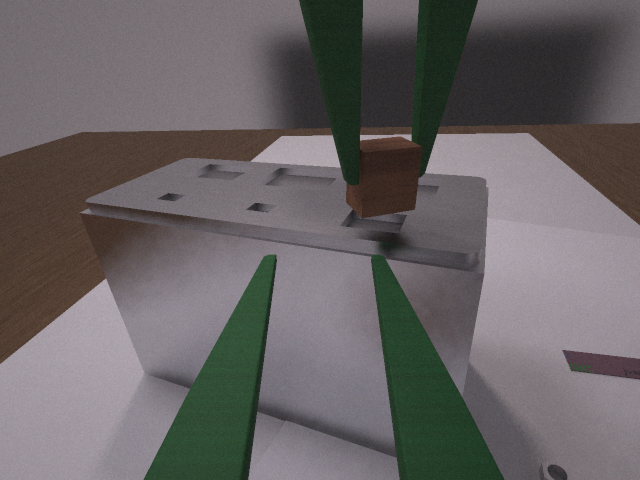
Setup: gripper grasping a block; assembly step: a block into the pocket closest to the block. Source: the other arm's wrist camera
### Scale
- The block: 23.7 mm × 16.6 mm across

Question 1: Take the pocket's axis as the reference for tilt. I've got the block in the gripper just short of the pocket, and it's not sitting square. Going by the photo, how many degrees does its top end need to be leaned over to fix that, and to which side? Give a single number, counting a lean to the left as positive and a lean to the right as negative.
3°
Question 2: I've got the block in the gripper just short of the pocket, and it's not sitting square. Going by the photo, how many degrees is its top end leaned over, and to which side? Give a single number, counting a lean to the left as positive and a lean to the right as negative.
-3°
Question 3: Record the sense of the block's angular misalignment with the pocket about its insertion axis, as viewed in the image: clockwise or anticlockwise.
anticlockwise
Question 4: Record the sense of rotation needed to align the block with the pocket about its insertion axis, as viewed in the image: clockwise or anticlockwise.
clockwise
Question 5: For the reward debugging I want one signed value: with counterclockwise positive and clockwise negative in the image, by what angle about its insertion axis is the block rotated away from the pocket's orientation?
41°
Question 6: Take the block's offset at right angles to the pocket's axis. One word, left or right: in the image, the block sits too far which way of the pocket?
right
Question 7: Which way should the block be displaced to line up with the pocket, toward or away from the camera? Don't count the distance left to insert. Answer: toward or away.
away
